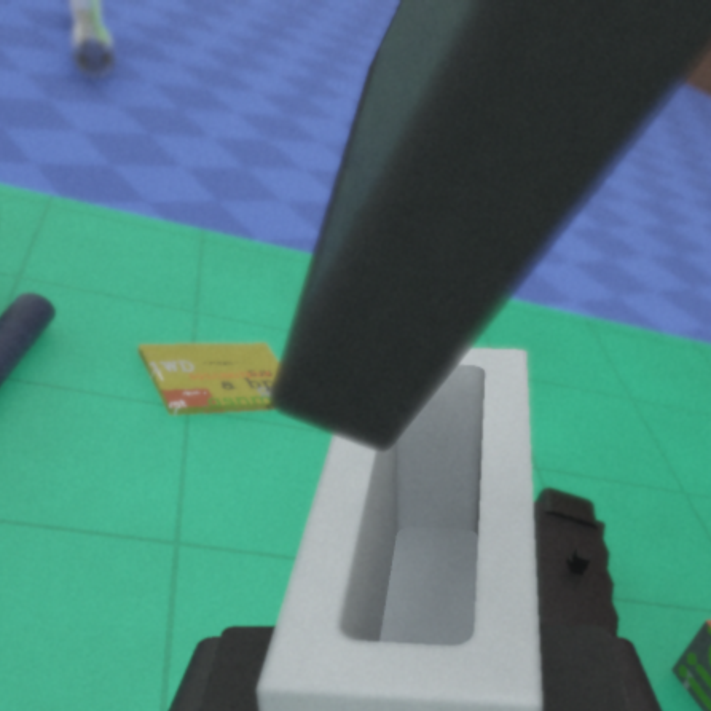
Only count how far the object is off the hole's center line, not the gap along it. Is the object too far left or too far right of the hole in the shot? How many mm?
Left, 4 mm
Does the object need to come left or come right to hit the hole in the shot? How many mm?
Right, 4 mm
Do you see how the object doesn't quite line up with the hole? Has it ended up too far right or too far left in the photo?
It's ended up too far left.
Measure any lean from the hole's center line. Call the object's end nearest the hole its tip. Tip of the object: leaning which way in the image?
Left
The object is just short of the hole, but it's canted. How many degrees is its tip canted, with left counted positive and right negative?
+24°
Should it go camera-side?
Yes.
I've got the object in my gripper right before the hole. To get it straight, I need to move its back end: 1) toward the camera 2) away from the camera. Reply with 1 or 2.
2
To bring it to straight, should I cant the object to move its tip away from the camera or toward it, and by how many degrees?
Tip toward the camera, 25°
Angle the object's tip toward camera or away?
toward
